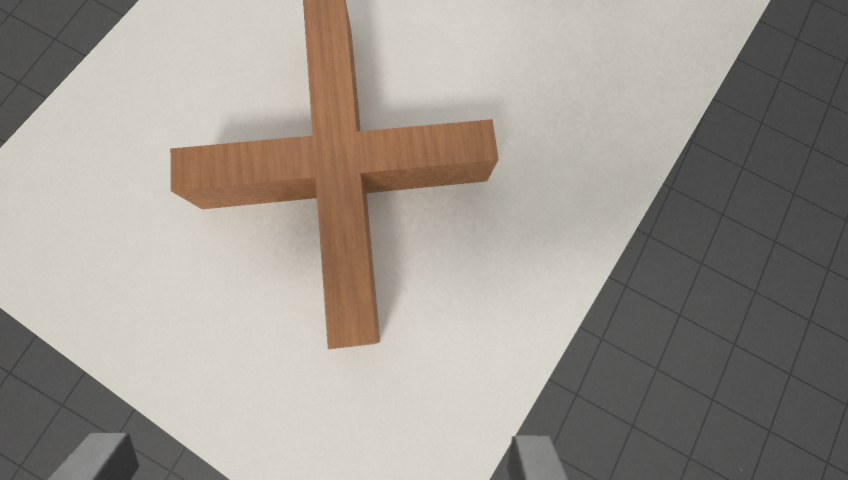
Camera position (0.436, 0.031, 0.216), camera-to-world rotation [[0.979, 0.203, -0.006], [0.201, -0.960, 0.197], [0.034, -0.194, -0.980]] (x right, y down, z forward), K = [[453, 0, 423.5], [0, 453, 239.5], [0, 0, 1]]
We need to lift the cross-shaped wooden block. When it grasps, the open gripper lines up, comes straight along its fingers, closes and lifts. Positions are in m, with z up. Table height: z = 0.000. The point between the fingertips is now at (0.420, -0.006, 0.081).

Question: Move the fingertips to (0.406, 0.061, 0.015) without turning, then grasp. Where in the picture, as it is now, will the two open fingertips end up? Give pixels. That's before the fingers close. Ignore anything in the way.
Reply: (240, 246) and (470, 250)

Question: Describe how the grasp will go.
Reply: It's held firmly, and lifts cleanly.
